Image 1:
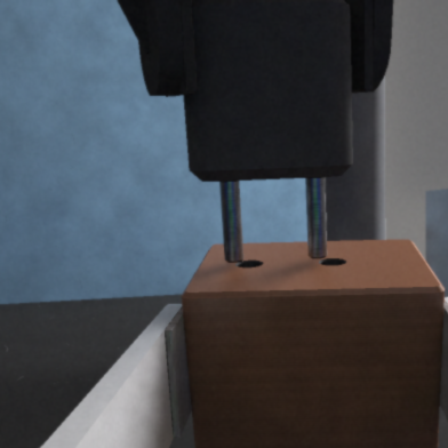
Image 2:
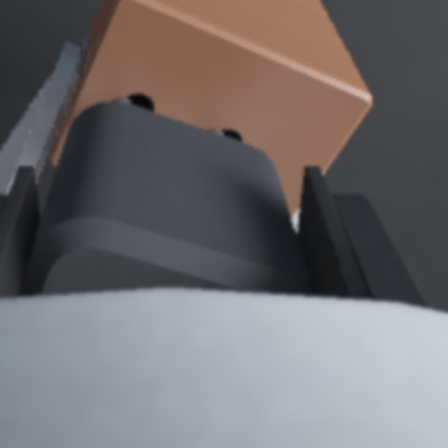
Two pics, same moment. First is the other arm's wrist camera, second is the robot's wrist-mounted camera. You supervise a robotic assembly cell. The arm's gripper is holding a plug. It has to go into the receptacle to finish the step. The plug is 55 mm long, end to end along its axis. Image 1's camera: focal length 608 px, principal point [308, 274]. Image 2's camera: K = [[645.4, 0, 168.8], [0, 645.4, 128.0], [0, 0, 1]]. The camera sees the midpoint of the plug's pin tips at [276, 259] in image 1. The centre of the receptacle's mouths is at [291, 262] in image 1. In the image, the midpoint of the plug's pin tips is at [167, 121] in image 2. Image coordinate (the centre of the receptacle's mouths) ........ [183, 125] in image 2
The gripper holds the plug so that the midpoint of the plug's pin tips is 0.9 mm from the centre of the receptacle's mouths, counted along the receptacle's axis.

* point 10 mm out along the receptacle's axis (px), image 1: [289, 220]
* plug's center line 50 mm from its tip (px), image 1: [264, 26]
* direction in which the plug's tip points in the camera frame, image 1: [0.04, 0.98, 0.22]
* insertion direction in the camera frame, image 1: [0.02, 0.95, 0.30]
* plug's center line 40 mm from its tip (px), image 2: [169, 248]
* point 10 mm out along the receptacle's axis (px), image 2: [183, 153]
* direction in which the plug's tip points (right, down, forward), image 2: [-0.01, -0.44, 0.90]
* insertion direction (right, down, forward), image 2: [0.01, -0.51, 0.86]
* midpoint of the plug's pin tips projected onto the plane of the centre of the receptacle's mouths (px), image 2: [167, 119]
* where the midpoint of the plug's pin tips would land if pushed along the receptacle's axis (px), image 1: [276, 263]
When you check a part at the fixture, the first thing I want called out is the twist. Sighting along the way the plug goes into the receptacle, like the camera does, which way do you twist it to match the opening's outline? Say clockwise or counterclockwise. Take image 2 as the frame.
clockwise
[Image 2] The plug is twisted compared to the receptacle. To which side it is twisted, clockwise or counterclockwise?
Counterclockwise
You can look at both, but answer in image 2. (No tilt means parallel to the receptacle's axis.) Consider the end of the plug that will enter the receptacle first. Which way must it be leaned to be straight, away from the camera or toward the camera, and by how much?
Toward the camera, 5°
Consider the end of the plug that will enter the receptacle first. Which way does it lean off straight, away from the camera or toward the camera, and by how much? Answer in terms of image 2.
Away from the camera, 5°
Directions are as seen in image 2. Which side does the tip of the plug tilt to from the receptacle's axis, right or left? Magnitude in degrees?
left, 1°
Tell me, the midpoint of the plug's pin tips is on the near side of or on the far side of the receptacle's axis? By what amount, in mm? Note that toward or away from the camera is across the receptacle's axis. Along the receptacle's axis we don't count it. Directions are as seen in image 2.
near side, 1.3 mm
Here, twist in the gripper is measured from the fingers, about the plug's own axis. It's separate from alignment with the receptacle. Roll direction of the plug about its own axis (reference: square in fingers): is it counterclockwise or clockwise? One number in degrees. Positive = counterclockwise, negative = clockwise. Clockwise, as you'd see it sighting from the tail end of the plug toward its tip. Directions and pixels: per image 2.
-21
